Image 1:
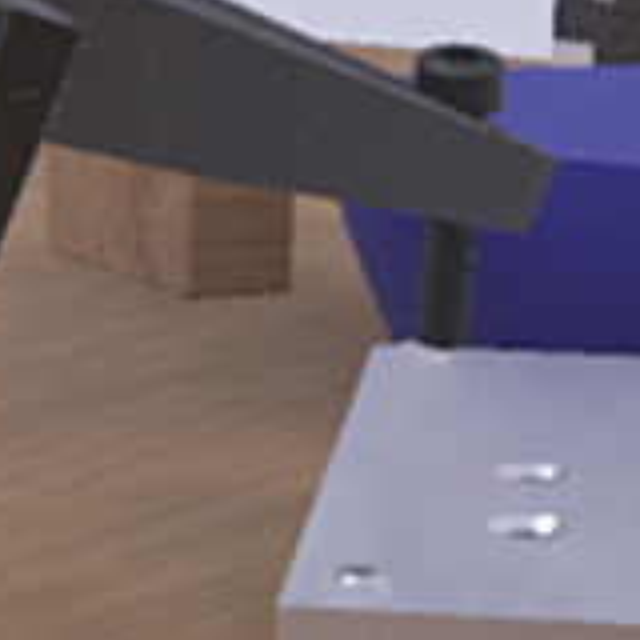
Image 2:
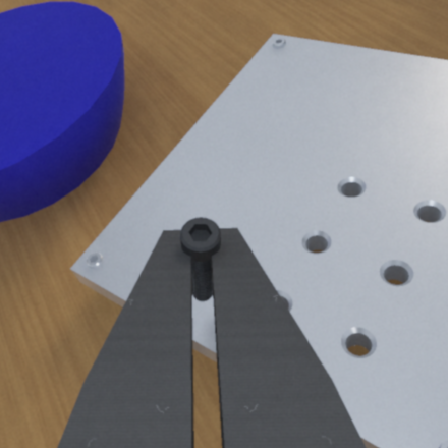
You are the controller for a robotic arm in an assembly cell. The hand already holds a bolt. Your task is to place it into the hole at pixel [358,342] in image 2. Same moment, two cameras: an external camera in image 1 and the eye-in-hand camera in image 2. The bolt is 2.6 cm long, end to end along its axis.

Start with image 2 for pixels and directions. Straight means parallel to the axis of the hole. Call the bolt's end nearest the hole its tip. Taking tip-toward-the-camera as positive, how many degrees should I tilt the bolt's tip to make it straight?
7 degrees
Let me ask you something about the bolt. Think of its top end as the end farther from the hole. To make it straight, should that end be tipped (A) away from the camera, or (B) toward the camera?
A
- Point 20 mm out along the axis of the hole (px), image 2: (360, 296)
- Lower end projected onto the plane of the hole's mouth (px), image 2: (210, 310)
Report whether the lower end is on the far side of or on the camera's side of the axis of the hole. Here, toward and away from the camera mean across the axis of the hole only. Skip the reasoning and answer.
Far side
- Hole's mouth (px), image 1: (531, 527)
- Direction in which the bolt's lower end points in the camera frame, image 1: [-0.03, 0.88, 0.47]
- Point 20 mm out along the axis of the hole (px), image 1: (544, 280)
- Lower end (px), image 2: (202, 292)
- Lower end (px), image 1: (440, 341)
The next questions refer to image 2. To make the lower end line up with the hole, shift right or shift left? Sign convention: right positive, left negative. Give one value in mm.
31.5
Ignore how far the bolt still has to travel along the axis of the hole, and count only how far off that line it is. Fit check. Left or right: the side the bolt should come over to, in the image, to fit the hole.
Right
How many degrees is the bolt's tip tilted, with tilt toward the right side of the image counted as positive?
-11°
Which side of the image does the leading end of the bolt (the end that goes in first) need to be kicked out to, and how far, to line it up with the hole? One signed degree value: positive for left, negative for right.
-11°
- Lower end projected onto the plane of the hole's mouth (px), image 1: (436, 436)
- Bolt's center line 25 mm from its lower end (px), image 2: (200, 236)
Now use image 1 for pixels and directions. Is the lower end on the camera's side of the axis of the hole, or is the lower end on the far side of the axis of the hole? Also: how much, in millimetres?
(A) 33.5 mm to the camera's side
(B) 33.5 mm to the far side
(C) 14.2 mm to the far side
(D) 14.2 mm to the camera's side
B
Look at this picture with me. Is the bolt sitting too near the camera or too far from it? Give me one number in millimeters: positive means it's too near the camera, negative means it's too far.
-33.5 mm
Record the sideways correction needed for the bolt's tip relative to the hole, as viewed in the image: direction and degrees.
Right, 2°
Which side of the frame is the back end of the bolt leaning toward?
Right
